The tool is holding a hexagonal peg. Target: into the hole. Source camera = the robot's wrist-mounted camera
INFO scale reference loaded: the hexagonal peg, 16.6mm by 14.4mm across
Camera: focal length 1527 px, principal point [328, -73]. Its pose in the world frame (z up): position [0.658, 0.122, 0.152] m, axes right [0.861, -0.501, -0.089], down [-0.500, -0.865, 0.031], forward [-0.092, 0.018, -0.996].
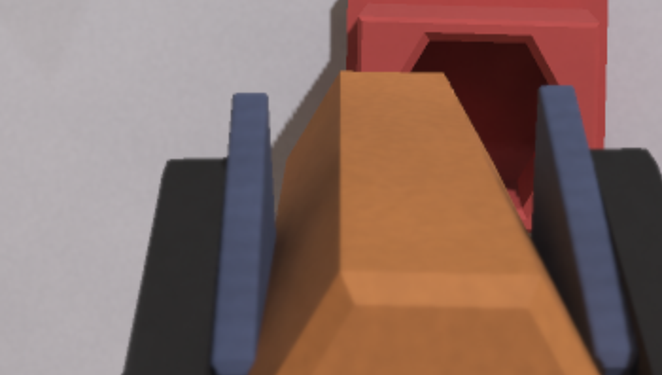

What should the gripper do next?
Swing the hexagonal peg's rear end 5° to the left, pivoting on its tip. Move the hexagonal peg 7.0 mm to the right and 1.0 mm toward the top of the picture. Then slide it straight in.

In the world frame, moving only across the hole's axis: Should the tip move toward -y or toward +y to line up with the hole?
-y

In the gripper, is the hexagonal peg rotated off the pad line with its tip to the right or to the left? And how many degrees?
0°

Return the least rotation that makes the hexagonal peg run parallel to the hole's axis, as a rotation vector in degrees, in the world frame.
[-3, -4, 0]

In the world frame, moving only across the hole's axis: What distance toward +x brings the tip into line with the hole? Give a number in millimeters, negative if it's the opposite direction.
6.6

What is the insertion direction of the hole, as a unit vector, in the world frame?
[0.00, 0.00, -1.00]

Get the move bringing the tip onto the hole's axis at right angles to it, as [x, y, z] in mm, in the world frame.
[6.6, -2.6, 0.0]

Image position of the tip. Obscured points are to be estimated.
[389, 158]

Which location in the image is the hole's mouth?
[475, 126]

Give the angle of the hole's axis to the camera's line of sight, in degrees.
9°

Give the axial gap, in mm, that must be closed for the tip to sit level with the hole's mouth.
Hard to tell when looking along the axis: roughly 1 to 16 mm. A look from the side would settle it.

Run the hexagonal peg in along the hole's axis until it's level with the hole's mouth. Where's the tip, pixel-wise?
[395, 136]

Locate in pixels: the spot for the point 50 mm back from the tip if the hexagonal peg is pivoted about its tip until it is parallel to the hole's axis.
[338, 346]
